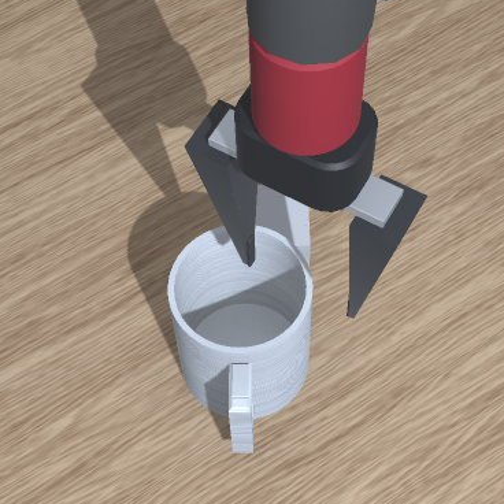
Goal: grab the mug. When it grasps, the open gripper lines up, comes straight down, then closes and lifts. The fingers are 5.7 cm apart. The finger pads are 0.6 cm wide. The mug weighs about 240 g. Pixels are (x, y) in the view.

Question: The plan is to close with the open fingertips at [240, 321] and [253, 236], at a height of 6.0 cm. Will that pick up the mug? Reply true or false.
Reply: true
